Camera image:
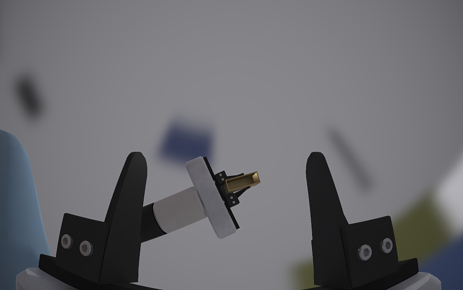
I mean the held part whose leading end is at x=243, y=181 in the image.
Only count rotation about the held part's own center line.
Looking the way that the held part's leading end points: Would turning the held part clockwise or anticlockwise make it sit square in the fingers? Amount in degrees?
8° clockwise
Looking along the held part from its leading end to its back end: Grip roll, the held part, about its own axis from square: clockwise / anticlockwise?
Clockwise
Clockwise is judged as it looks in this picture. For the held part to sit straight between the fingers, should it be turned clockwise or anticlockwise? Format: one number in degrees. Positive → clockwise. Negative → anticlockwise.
-8
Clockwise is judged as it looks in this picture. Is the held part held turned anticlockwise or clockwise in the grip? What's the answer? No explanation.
Clockwise
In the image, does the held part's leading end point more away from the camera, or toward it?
Toward
